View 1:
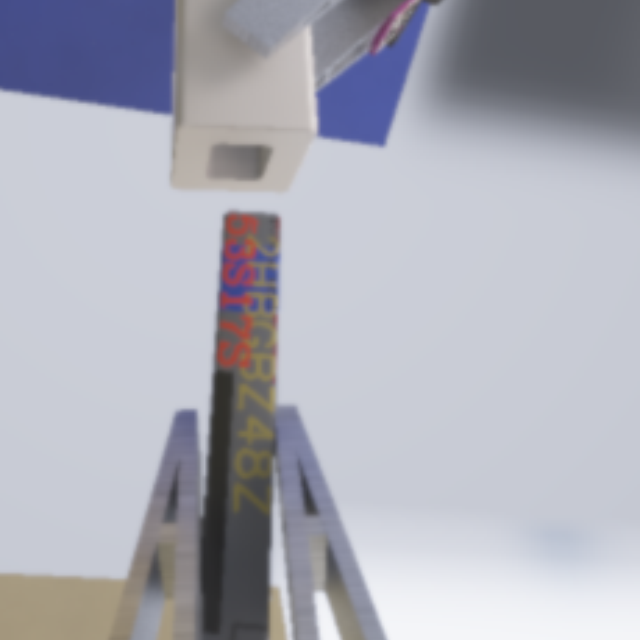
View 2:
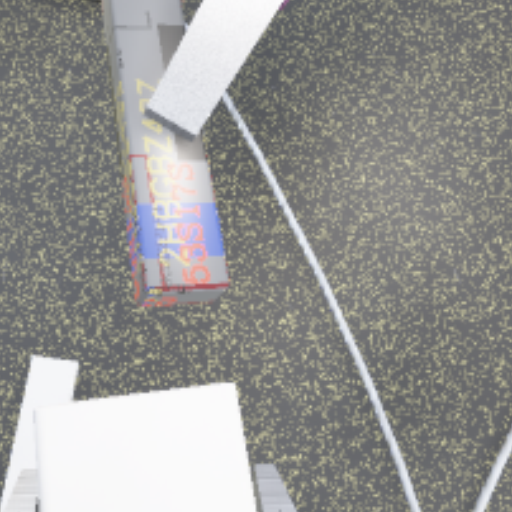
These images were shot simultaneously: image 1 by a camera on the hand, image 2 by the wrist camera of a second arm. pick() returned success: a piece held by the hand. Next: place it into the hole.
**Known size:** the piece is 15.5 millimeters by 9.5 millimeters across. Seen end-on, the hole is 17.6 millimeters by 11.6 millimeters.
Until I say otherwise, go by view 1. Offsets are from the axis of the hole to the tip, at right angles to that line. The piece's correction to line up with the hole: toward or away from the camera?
Away
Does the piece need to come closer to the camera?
No.
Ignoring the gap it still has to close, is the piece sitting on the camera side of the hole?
Yes
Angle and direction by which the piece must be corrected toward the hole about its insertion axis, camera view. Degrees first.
7° clockwise
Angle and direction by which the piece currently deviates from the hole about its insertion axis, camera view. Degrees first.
7° counterclockwise
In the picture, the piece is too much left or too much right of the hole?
Too much right
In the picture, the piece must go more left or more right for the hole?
More left
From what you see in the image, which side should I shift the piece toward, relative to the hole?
The left
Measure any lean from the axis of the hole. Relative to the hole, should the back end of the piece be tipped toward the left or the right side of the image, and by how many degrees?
Toward the right side, 4 degrees
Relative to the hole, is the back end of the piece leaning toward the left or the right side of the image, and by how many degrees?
Toward the left side, 4 degrees
